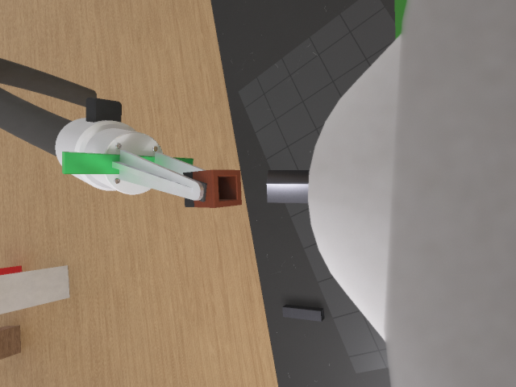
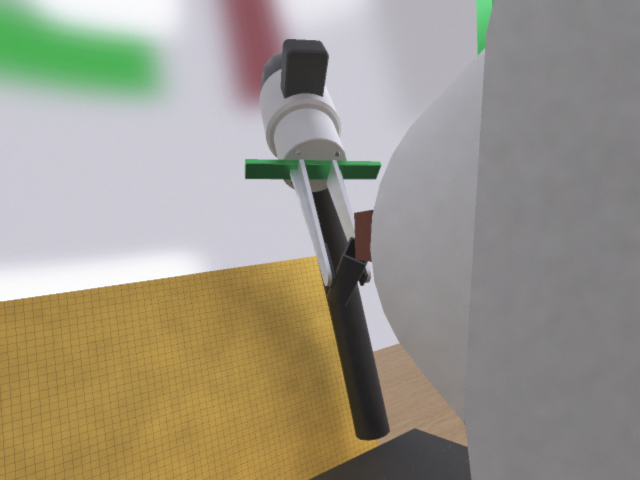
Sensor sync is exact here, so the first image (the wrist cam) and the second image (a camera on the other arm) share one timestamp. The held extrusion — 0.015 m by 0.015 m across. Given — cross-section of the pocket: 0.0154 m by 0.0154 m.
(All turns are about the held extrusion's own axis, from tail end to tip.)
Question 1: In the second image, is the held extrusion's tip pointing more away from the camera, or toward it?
toward

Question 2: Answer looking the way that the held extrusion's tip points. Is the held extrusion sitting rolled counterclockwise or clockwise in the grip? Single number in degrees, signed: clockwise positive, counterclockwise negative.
-33

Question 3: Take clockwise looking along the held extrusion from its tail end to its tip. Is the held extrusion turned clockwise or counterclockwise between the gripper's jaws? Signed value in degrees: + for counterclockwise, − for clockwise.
33
